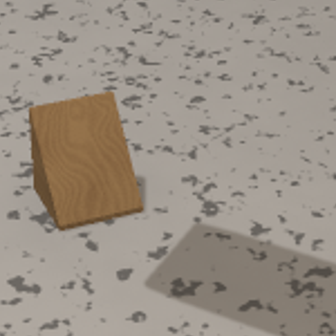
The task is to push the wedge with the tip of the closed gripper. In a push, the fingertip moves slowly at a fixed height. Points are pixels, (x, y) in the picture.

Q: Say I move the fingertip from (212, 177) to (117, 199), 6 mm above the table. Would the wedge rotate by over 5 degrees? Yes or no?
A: Yes

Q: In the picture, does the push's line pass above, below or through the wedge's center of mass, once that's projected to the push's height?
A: Below it

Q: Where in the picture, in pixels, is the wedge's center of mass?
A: (82, 166)

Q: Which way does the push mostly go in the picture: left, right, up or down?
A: left
